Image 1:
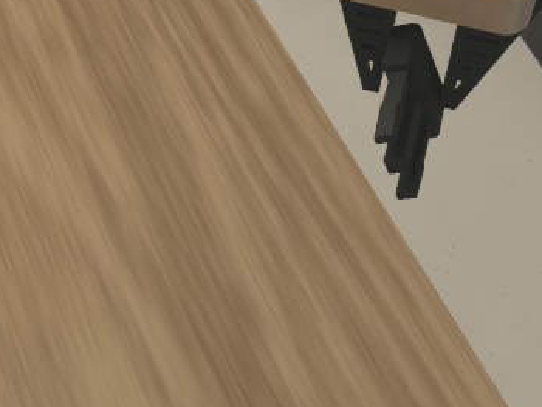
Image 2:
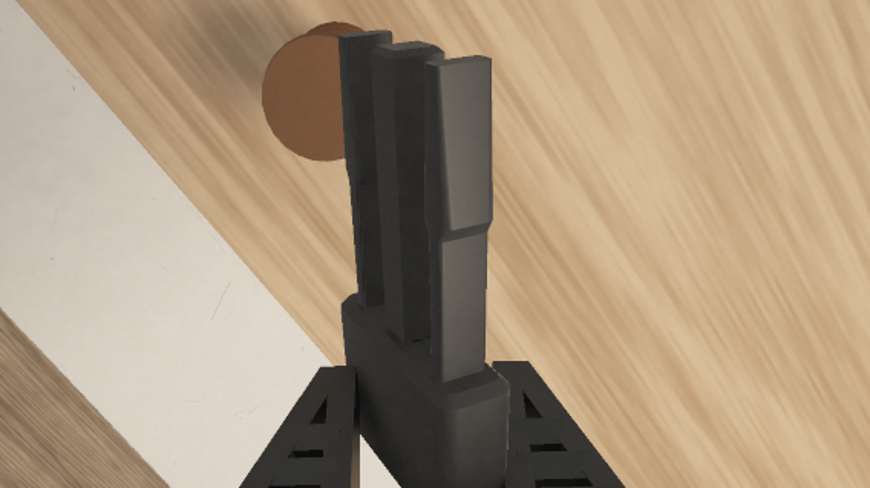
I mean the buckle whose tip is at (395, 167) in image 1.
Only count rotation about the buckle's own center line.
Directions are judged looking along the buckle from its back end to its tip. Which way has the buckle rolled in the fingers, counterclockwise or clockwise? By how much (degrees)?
27° clockwise
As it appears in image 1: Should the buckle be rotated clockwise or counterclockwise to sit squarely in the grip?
Clockwise
